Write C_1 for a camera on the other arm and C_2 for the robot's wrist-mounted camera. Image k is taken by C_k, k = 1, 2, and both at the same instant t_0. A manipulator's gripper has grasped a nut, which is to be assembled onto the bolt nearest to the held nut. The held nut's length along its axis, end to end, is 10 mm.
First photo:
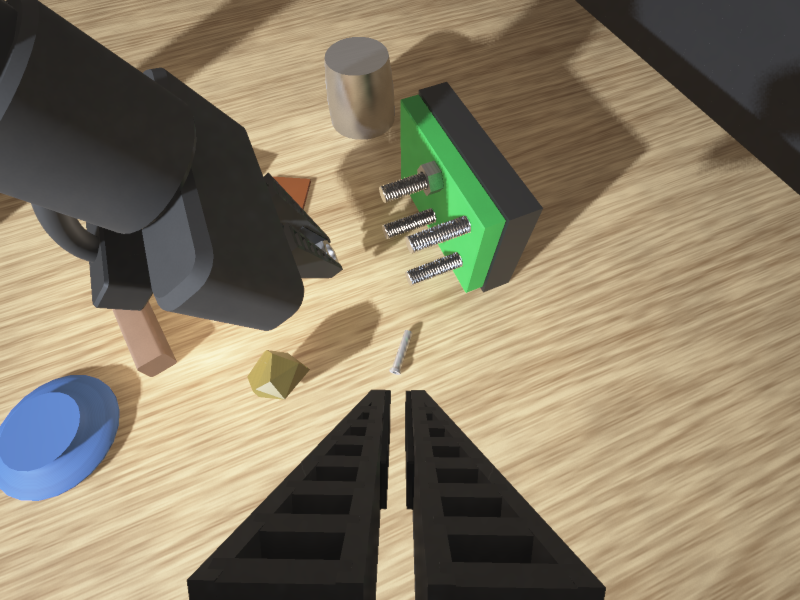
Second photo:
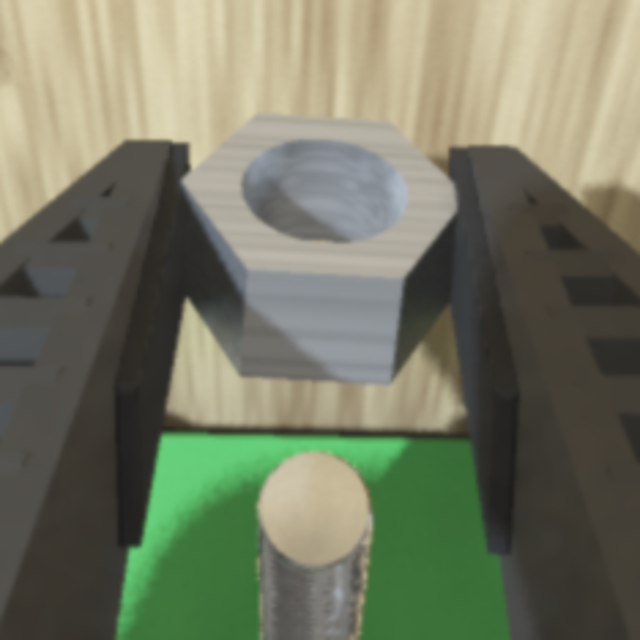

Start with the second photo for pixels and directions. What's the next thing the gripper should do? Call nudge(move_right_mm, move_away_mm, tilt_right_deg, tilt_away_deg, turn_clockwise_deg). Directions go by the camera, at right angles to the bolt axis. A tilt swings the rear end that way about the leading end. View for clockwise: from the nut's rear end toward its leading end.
nudge(0.7, 0.0, -3, -21, 0)
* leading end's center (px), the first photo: (331, 251)
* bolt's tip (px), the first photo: (384, 232)
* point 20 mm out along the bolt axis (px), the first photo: (360, 240)
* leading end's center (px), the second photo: (314, 293)
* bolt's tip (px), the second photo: (314, 507)
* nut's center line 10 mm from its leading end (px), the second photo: (324, 190)
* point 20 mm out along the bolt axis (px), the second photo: (318, 421)
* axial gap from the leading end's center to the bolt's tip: 43.6 mm
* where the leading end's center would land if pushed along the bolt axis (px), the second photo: (307, 506)
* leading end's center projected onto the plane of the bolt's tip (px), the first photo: (385, 232)
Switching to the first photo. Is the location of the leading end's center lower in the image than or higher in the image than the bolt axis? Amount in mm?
lower, 0.6 mm
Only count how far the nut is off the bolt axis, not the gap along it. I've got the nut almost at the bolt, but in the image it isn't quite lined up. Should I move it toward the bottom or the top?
top
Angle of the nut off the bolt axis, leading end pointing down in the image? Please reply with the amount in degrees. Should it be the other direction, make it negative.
-9.1
